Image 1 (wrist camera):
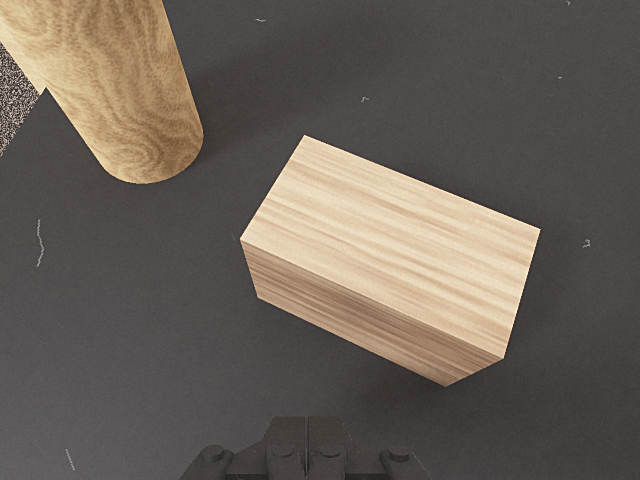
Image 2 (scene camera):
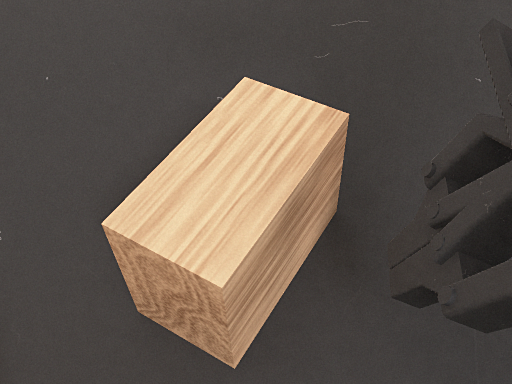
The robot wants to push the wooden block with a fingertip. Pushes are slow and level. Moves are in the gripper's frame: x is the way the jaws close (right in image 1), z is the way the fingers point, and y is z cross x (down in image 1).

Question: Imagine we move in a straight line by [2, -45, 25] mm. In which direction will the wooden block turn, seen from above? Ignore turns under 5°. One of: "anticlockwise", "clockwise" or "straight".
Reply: clockwise

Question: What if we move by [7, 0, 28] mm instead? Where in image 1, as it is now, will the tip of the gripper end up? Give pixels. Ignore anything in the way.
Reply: [327, 393]

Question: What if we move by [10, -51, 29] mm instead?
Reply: [340, 241]
